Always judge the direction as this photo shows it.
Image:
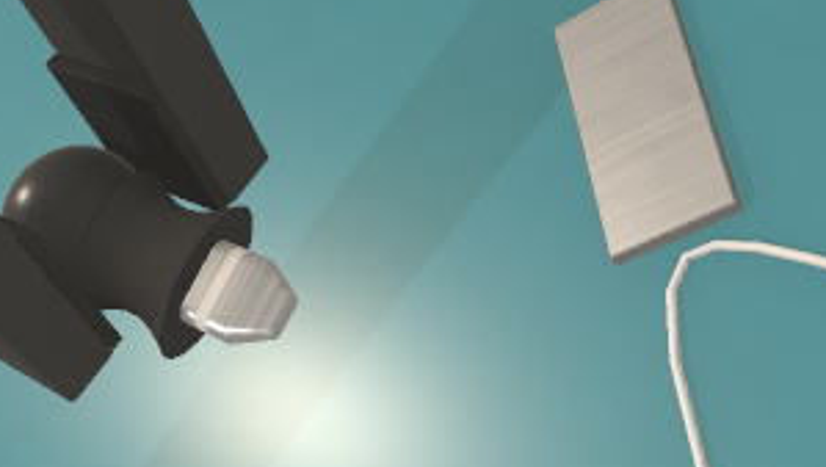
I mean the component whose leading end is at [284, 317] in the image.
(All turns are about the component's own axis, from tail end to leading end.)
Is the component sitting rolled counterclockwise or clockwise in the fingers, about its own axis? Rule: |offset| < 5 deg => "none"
Counterclockwise

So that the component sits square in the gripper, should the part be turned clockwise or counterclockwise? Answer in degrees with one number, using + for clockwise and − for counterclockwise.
14
